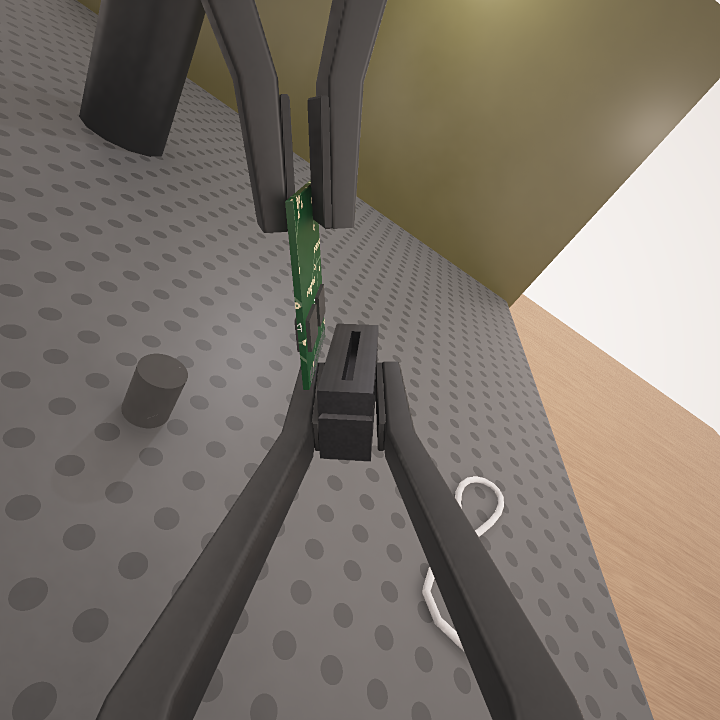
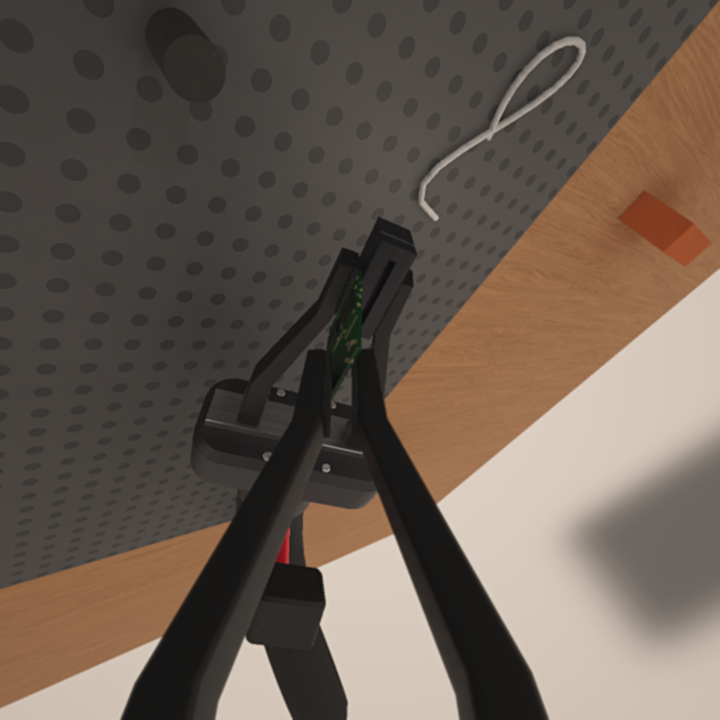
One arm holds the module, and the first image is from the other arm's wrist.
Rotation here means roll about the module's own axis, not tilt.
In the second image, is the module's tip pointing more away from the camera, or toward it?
away
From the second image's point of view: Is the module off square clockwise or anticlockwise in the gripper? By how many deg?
clockwise, 23.2°
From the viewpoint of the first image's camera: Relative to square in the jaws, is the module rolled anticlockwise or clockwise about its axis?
clockwise
